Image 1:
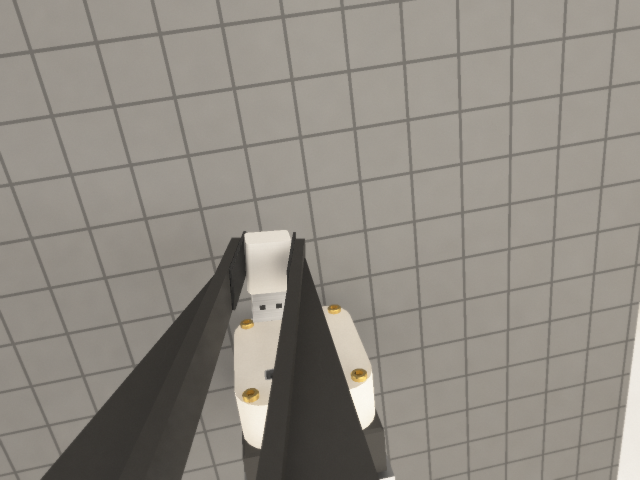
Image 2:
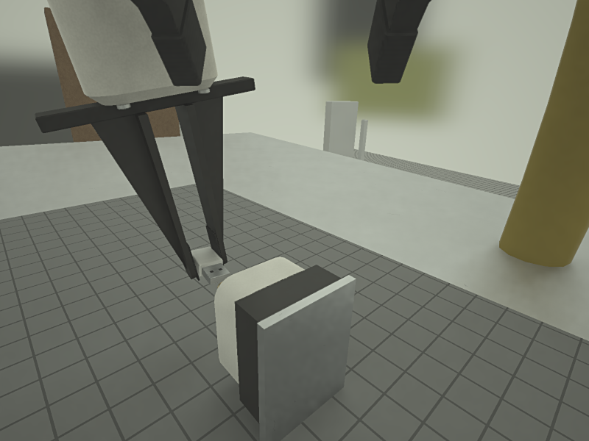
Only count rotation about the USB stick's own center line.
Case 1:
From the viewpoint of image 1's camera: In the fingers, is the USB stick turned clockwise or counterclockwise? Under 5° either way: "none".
Counterclockwise

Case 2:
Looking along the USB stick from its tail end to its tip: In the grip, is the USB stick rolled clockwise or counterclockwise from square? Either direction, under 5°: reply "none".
Counterclockwise

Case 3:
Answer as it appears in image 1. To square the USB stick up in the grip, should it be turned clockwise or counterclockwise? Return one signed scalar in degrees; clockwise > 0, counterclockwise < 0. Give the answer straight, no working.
13
